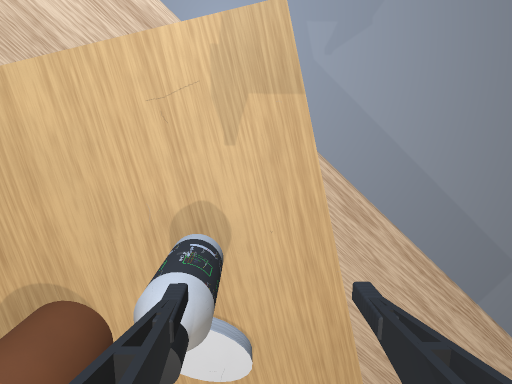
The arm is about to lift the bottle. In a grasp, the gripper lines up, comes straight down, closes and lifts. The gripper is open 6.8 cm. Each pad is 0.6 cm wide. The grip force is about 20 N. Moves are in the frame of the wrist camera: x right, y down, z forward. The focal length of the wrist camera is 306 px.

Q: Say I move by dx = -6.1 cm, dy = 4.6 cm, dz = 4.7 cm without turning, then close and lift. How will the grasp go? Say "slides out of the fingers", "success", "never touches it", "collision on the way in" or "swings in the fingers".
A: success

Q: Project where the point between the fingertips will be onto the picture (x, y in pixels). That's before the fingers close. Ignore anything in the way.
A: (159, 344)
